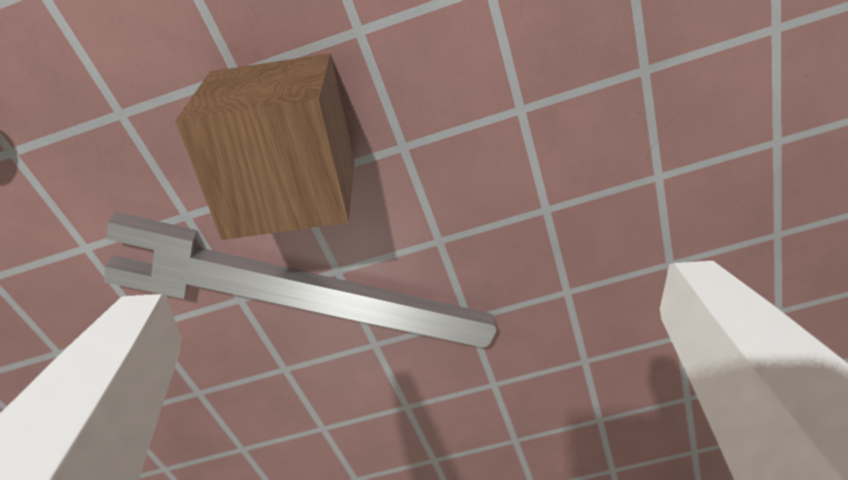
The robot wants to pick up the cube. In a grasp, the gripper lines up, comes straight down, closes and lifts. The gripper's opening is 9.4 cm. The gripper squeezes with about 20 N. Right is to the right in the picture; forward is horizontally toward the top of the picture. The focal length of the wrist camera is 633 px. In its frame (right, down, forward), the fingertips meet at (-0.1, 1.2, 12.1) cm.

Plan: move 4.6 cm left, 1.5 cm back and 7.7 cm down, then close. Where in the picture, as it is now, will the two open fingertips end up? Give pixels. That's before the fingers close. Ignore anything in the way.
(101, 190) and (413, 171)

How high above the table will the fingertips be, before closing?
5.1 cm

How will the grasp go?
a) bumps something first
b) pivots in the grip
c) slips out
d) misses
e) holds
d

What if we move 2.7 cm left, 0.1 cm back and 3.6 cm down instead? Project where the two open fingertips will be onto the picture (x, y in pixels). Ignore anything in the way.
(101, 222) and (496, 199)

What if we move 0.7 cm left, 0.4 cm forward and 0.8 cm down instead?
(146, 275) and (622, 247)

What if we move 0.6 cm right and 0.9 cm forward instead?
(198, 277) and (709, 246)

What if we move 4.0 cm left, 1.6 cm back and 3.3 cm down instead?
(60, 281) and (443, 258)

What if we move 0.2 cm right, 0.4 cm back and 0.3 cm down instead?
(191, 321) and (664, 292)

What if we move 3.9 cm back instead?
(212, 448) and (627, 422)

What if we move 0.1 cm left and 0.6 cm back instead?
(176, 340) and (653, 310)
